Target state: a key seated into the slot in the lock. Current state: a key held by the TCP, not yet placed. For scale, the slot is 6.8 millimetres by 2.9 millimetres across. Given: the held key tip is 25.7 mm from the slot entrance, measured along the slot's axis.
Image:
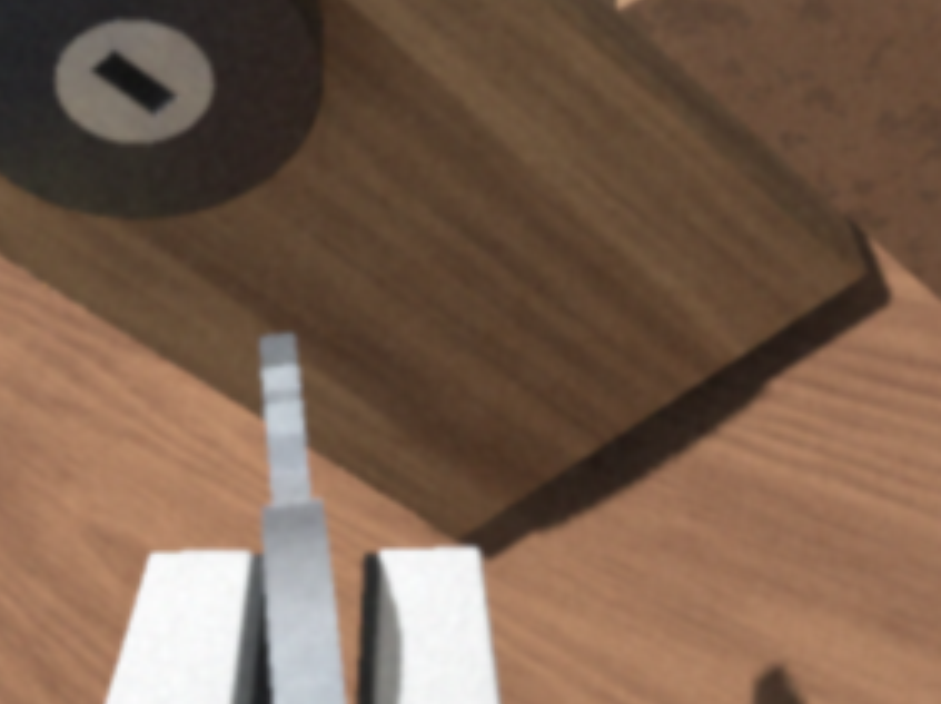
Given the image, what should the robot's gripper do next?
Tilt the key's back end 3° to the left and 4° further from the camera, pivoting on its leading end. Twist it 42° anticlockwise, as seen from its back end. Move the key 11.3 mm to the left and 2.0 mm nearer to the camera. Then guide it straight in.

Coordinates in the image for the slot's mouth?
[134, 83]

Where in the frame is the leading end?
[277, 345]

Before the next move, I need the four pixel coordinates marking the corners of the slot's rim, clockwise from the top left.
[89, 69], [114, 48], [179, 96], [154, 116]

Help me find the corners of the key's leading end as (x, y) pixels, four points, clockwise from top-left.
[259, 336], [294, 332], [295, 353], [261, 357]

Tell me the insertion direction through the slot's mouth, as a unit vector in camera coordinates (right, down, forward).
[-0.10, -0.56, 0.82]

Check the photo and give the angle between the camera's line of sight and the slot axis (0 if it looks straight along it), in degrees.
39°

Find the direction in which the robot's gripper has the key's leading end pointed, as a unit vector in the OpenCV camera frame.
[-0.15, -0.51, 0.85]

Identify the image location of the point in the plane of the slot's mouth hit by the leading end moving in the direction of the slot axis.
[275, 106]

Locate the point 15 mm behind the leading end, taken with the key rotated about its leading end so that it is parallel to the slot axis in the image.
[279, 528]
